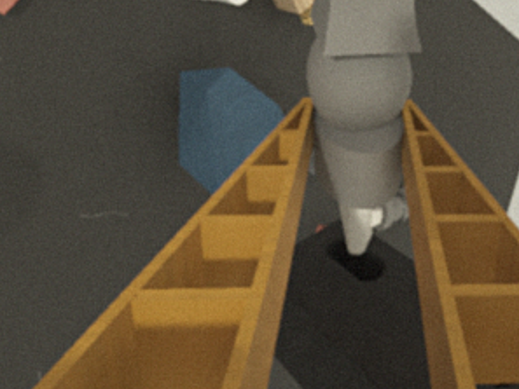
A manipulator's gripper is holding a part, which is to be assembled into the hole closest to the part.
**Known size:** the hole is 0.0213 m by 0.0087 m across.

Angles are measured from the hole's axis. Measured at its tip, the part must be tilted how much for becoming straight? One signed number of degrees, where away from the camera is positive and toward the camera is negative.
-1.5°

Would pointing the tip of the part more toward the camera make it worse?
No

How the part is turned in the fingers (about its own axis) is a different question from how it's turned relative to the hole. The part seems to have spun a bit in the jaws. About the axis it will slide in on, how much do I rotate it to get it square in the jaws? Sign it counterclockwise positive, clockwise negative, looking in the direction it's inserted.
-10.7°

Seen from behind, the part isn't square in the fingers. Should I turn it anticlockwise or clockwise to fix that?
clockwise

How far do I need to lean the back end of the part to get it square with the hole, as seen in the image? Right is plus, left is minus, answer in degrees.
-2.3°

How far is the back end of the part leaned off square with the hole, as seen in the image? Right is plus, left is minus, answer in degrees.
2.3°

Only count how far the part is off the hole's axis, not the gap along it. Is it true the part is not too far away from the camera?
Yes

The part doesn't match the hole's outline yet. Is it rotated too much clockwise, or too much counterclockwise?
It's rotated too much clockwise.

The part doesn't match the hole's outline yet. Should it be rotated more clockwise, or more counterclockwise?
It should be rotated more counterclockwise.

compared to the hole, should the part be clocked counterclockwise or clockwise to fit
counterclockwise
